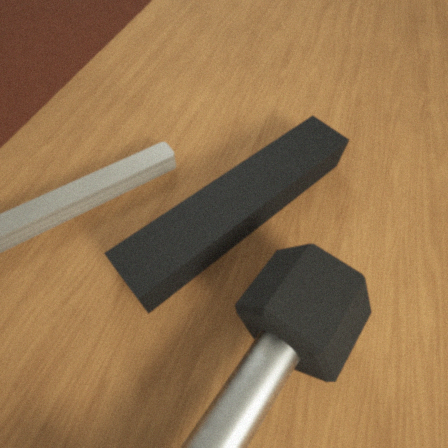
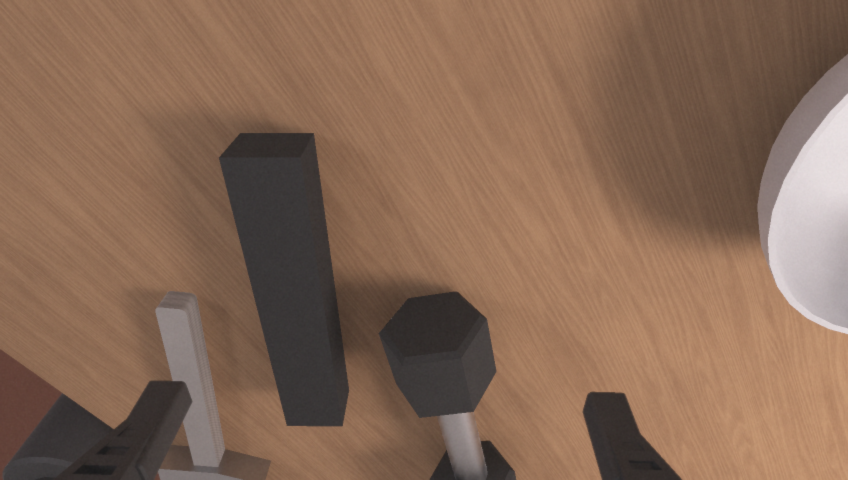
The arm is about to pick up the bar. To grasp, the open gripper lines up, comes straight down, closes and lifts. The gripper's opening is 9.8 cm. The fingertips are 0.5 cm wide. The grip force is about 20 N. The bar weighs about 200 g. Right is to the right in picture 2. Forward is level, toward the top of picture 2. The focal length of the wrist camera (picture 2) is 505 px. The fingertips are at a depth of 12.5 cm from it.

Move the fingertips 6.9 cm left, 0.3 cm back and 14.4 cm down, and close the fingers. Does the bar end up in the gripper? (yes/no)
yes

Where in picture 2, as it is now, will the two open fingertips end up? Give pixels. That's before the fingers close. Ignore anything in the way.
(172, 158) and (371, 162)

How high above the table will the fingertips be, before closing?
1.4 cm
